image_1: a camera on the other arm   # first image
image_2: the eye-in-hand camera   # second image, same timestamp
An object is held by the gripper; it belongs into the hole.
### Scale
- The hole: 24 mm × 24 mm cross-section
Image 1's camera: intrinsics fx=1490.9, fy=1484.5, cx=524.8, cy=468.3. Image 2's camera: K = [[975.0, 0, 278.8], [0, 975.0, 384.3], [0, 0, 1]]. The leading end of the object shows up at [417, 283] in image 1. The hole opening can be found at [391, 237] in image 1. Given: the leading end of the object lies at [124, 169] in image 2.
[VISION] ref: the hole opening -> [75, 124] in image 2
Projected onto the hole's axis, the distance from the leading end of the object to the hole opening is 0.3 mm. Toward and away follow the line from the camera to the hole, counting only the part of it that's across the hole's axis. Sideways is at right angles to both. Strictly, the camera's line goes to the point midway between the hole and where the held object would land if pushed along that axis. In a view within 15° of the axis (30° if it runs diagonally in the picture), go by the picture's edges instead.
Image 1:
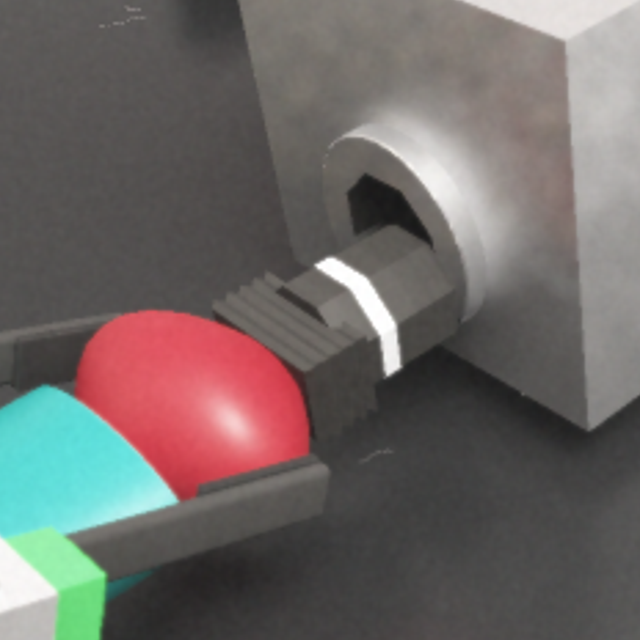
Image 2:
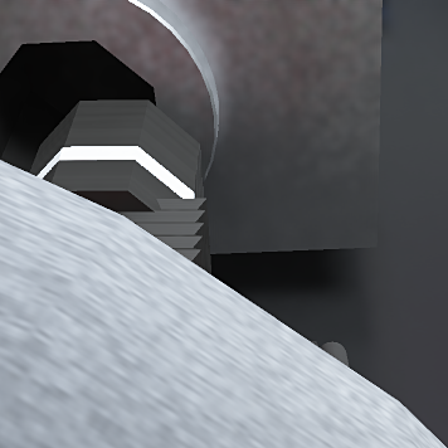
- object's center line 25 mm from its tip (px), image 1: [313, 345]
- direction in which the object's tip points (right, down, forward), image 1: [0.71, -0.51, 0.49]
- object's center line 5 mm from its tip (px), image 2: [120, 187]
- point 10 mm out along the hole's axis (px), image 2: [63, 158]
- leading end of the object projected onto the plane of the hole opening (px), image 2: [125, 169]
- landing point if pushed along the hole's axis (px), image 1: [418, 282]
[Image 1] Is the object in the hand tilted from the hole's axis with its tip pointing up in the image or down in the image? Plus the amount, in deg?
0.4 deg down
